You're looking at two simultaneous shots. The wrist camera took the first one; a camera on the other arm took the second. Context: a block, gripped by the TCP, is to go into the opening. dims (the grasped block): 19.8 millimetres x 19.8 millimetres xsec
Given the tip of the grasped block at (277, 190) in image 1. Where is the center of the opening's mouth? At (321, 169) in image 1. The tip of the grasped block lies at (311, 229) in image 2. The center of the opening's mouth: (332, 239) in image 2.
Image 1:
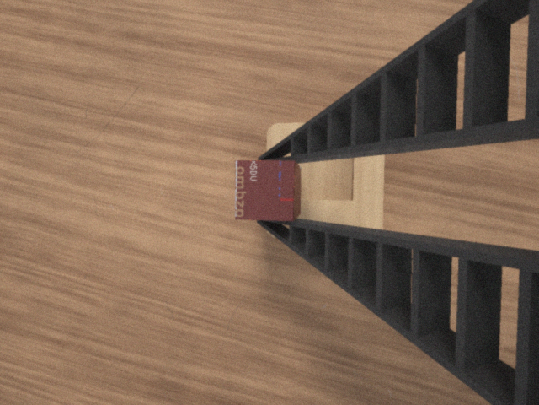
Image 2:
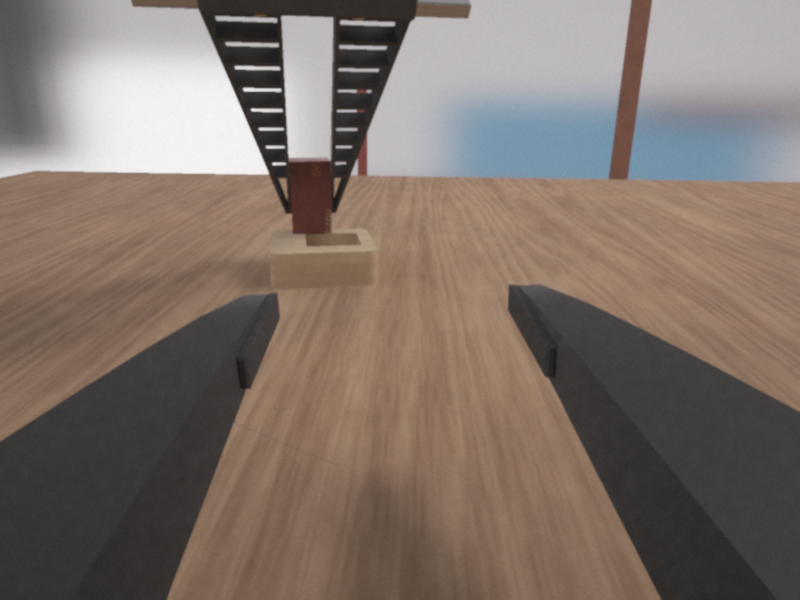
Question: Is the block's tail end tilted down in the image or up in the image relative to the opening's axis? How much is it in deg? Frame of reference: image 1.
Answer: 0°

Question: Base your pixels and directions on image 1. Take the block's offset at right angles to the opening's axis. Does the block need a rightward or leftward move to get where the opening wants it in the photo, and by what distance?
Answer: Rightward, 18.8 mm

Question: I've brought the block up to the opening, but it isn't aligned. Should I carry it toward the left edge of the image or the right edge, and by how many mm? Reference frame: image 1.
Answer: The right edge, 18.8 mm

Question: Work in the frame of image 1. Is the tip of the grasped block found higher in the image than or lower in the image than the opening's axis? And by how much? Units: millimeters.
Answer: Lower, 9.2 mm

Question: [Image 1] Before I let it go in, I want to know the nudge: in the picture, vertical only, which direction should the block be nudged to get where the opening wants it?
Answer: Up

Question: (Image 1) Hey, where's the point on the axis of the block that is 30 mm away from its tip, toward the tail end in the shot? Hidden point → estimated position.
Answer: (267, 190)

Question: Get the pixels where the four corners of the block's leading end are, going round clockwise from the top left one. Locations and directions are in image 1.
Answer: (255, 167), (301, 167), (300, 214), (254, 213)

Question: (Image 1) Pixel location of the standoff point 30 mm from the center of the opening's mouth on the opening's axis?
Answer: (322, 163)

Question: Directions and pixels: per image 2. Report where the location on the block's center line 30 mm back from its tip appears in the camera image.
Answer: (309, 171)

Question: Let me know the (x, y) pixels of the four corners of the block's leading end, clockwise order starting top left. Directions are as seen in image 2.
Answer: (292, 226), (329, 225), (332, 233), (292, 234)

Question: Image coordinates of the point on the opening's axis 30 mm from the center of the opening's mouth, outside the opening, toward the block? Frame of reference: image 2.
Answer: (330, 178)

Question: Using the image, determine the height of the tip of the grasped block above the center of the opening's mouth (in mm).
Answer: 1.2 mm

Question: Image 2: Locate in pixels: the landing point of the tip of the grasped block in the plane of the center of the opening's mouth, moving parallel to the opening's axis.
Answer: (311, 231)

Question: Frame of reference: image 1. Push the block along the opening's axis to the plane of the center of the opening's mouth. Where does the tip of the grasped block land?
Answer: (278, 190)
